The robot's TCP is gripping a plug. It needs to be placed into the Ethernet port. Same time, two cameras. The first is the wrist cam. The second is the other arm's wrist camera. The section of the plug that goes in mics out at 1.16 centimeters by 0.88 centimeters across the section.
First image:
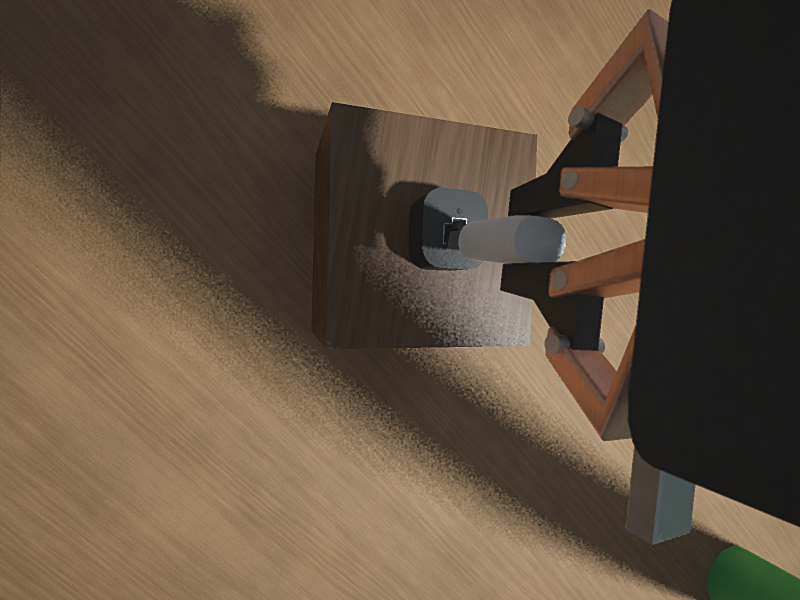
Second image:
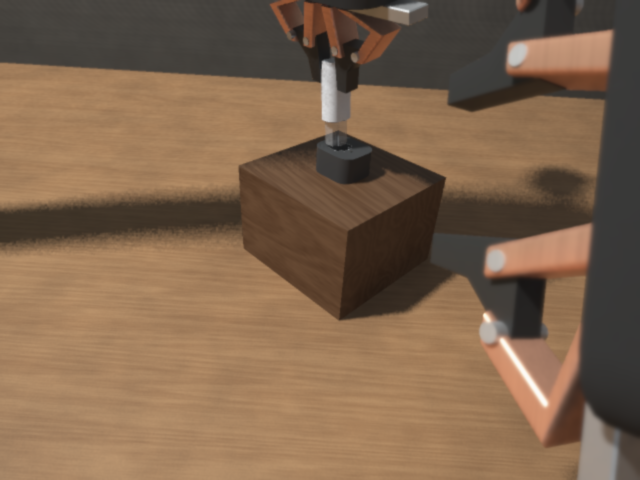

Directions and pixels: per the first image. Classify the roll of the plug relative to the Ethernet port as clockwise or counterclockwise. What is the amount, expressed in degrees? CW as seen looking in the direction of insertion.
clockwise, 4°
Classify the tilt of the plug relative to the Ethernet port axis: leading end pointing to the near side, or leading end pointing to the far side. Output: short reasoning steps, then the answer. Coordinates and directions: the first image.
If it were straight, the plug would be seen about 26° from end-on
It's seen about 25° from end-on
Its back end leans 26 - 25 = 1° to the near side, so its leading end points to the far side
Answer: far side
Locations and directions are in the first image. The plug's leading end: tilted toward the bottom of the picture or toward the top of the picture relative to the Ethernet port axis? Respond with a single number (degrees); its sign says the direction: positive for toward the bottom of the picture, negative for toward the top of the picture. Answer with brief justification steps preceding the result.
Leading end at (462, 242)
30 mm back along its center line: (504, 241)
If it were straight, that would be at (505, 232)
The difference has a component of 8.4 px toward the bottom of the picture
At about 3.29 px/mm, that's 8.4 / 3.29 = 2.6 mm
Its back end leans asin(2.6 / 30) = 5° that way, so its leading end points toward the top of the picture
Answer: -5
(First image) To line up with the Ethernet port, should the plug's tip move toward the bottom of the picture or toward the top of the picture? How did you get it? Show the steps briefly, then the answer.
Leading end at (462, 242), Ethernet port at (459, 234)
Gap along the axis ≈ 1.5 mm
Pushed straight in, it lands at (460, 242)
Its miss has a component of 8.5 px toward the bottom of the picture
Scale that way ≈ 2.66 px/mm
Offset = 8.5 / 2.66 = 3.2 mm
Answer: up
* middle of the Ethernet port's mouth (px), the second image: (340, 146)
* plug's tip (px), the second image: (336, 143)
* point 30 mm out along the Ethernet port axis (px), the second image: (344, 98)
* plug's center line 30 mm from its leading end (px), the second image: (336, 93)
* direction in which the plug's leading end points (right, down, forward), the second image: [0.01, 0.85, 0.53]
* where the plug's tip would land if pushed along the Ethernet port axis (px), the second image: (336, 145)
